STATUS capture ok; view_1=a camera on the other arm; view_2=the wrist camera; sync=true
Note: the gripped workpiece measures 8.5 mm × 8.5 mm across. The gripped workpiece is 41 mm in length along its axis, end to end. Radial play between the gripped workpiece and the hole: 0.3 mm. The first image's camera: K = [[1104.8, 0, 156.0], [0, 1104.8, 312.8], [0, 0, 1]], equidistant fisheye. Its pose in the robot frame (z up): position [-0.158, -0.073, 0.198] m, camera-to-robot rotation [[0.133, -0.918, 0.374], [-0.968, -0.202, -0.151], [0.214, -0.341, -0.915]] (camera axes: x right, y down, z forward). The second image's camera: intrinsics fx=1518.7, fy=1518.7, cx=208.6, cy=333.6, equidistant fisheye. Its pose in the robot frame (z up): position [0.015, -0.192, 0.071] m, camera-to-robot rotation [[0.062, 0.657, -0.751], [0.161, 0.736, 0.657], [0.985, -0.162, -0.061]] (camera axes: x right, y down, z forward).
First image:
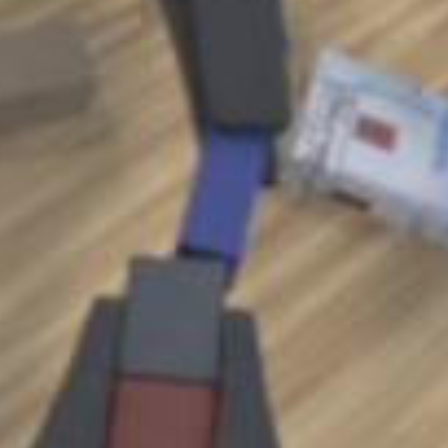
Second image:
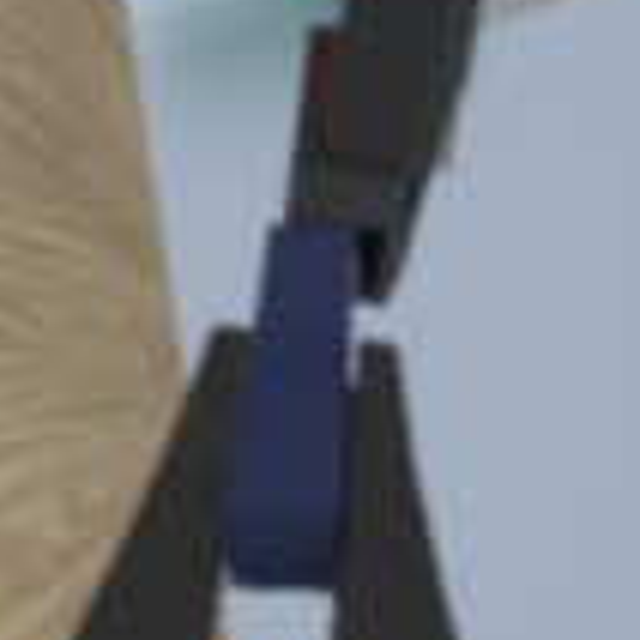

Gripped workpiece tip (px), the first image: [203, 268]
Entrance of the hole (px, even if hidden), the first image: [176, 284]
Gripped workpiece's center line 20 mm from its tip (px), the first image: [232, 152]
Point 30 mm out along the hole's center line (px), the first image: [193, 106]
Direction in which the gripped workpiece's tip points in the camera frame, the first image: [-0.22, 0.82, -0.52]
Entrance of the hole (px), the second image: [337, 261]
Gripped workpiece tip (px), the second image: [312, 262]
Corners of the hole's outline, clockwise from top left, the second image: [295, 220], [387, 230], [377, 299], [289, 290]
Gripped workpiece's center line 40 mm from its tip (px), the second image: [282, 543]
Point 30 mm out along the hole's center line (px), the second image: [317, 483]
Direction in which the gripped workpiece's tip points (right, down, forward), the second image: [0.11, -0.57, 0.81]
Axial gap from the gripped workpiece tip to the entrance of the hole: 0.5 cm
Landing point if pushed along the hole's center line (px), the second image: [315, 233]
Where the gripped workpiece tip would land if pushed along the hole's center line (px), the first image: [201, 297]
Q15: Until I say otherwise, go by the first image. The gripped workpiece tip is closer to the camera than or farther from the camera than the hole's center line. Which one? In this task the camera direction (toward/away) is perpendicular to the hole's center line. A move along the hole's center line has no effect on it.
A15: Farther
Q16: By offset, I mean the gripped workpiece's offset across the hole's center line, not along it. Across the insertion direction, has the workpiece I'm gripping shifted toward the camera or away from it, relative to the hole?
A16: It has shifted away from the camera.
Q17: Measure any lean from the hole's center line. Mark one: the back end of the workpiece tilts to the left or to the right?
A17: right
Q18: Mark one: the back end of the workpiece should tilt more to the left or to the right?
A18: left
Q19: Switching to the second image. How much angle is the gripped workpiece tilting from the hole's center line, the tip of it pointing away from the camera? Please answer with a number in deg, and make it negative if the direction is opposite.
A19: 8
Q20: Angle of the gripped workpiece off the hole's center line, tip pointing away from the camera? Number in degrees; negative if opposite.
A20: 8
